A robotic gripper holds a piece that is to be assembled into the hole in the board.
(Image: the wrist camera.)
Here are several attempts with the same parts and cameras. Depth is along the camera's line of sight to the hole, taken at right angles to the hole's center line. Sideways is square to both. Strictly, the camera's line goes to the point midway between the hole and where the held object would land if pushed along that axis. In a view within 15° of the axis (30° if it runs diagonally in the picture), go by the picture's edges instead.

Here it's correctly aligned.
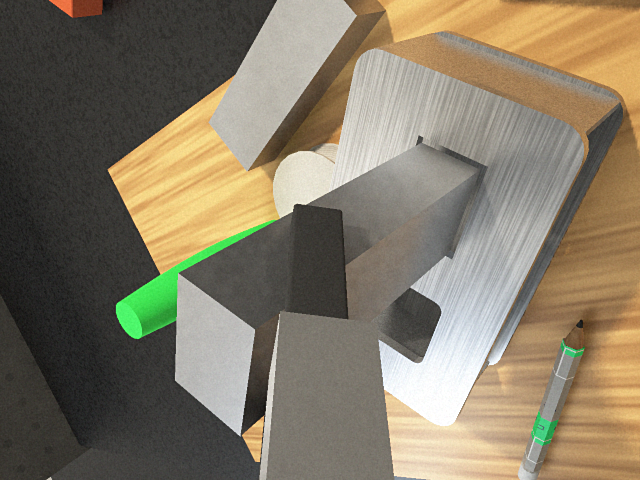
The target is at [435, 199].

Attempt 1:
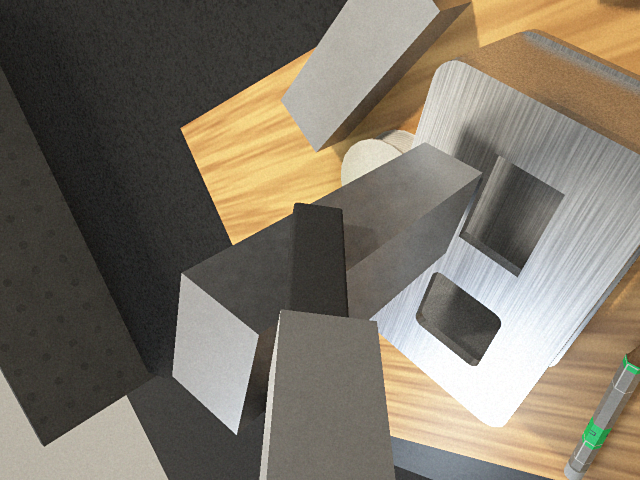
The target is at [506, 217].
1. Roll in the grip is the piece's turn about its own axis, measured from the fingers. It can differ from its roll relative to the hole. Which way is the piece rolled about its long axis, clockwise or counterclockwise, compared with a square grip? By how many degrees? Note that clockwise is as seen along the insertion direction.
3.6° clockwise

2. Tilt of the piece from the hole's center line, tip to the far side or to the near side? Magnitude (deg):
8.6° to the far side
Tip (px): [435, 199]
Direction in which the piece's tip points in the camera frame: [0.61, -0.38, 0.70]

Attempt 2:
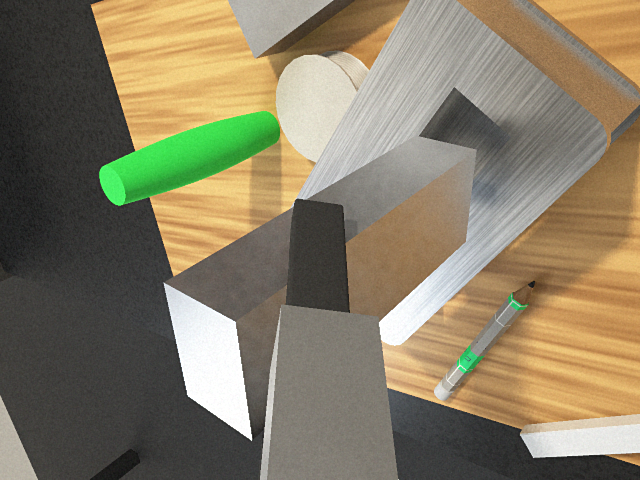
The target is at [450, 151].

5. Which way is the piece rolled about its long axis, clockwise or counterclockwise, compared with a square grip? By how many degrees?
11.8° counterclockwise

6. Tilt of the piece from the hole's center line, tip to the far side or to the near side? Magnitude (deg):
2.4° to the near side
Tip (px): [441, 189]
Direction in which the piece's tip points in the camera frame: [0.63, -0.42, 0.66]

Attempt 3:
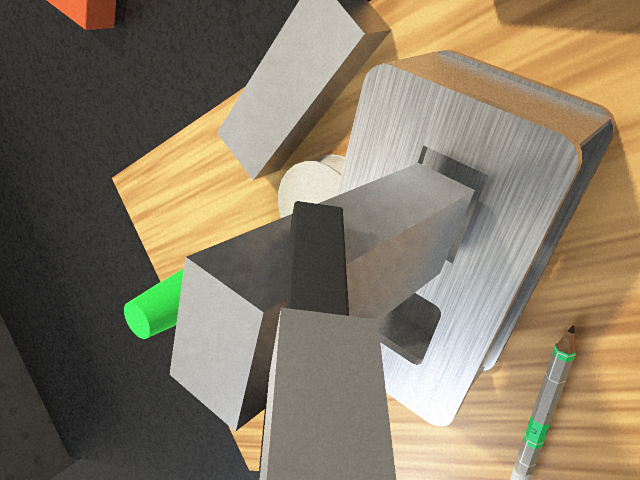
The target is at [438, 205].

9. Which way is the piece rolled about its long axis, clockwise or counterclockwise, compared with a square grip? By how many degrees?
0.0°

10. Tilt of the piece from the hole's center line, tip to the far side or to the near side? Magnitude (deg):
3.1° to the far side
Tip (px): [429, 219]
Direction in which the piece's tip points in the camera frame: [0.59, -0.29, 0.76]

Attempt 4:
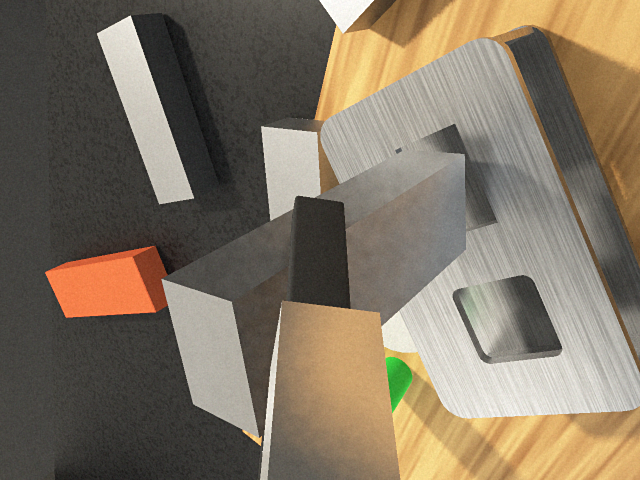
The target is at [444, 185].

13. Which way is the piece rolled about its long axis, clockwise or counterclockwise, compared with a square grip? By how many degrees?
20.4° counterclockwise

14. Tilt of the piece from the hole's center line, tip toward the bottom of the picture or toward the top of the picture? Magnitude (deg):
1.7° up
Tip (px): [435, 199]
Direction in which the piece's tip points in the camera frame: [0.61, -0.38, 0.70]

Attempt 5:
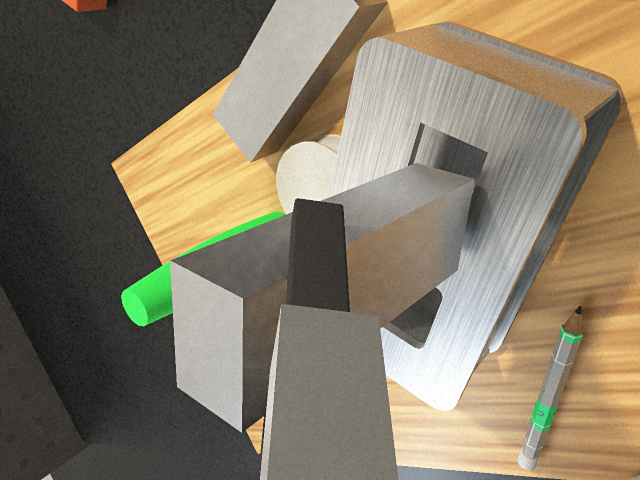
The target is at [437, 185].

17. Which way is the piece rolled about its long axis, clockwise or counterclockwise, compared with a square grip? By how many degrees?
11.2° counterclockwise

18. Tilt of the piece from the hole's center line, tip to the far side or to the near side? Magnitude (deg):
2.6° to the far side
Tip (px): [436, 217]
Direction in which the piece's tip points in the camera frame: [0.62, -0.29, 0.72]

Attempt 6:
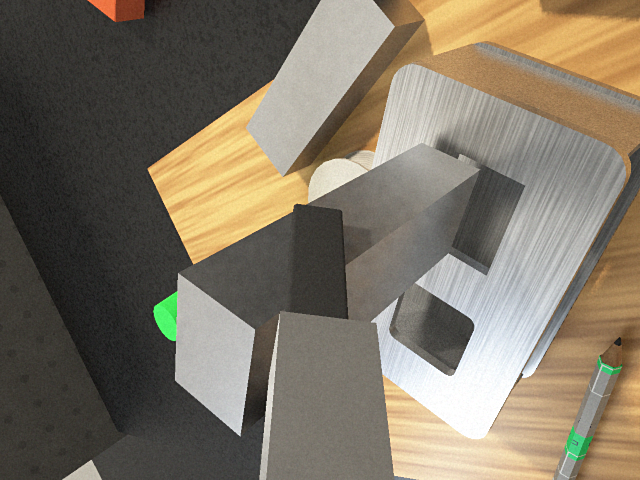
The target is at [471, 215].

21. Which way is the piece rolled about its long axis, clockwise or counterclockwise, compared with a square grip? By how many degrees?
0.0°

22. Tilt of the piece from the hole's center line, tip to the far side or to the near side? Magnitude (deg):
3.4° to the far side
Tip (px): [435, 199]
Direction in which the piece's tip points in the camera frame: [0.61, -0.38, 0.70]

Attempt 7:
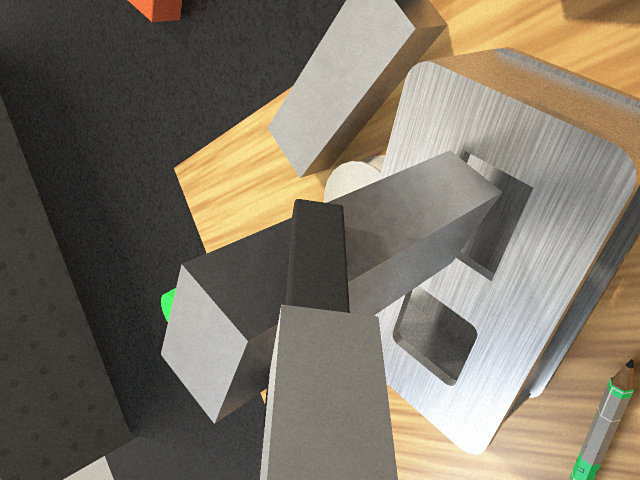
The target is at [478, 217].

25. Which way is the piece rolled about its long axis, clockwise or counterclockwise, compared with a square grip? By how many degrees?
11.9° clockwise

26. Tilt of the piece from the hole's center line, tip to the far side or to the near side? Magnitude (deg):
2.1° to the far side
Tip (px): [451, 208]
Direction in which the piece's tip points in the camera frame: [0.68, -0.33, 0.66]
